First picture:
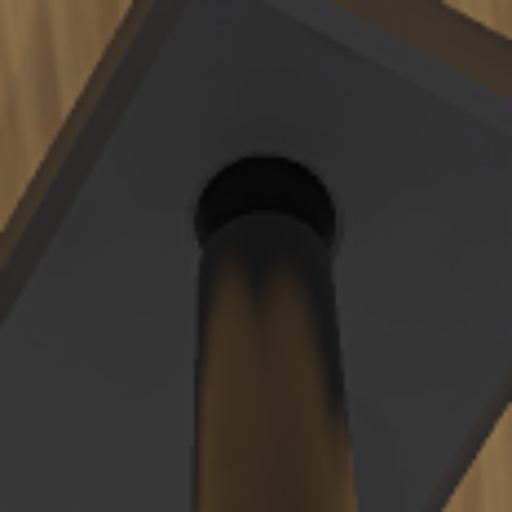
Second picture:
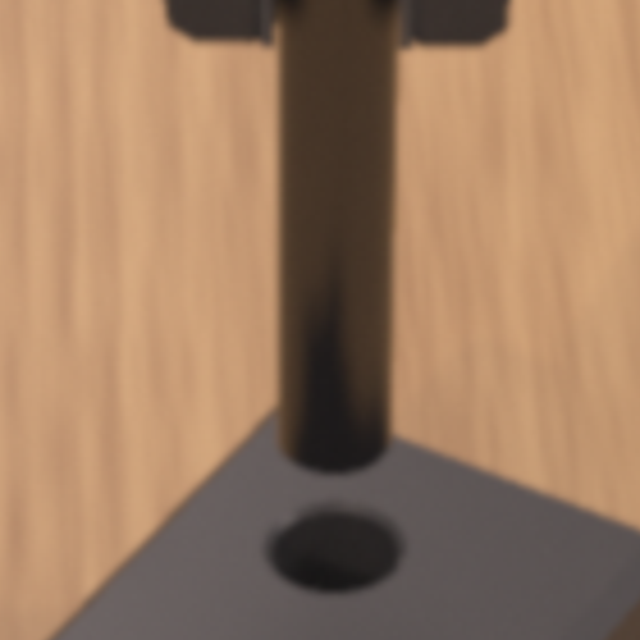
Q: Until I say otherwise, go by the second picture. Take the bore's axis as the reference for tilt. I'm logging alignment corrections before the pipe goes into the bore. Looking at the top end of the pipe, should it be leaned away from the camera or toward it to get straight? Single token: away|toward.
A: away
